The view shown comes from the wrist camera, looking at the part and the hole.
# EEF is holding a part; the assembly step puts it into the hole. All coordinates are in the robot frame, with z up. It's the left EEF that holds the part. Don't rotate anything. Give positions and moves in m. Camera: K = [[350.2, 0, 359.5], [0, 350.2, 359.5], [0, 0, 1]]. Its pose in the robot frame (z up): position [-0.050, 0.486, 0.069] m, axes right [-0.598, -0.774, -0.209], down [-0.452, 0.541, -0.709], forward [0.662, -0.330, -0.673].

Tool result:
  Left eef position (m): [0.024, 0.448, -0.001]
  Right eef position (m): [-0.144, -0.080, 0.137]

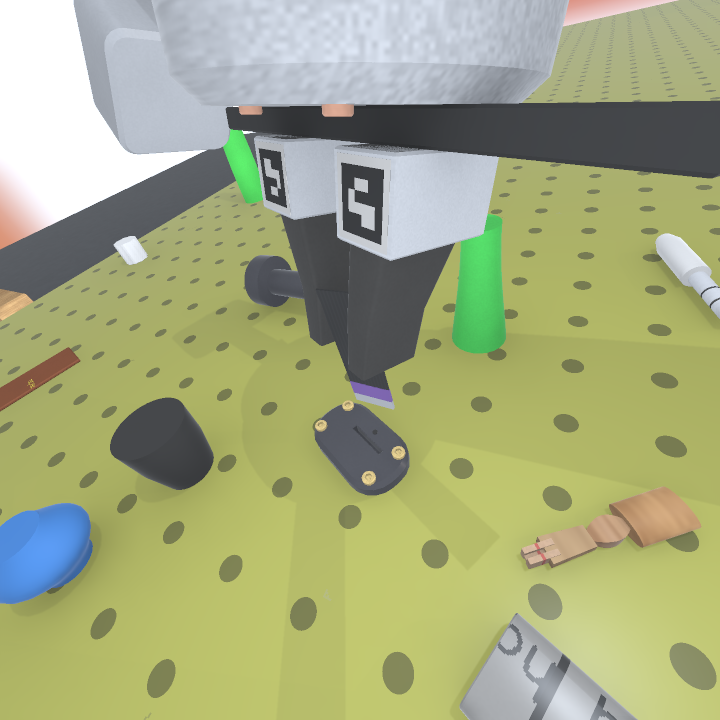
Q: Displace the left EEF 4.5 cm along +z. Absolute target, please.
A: [0.024, 0.448, 0.044]
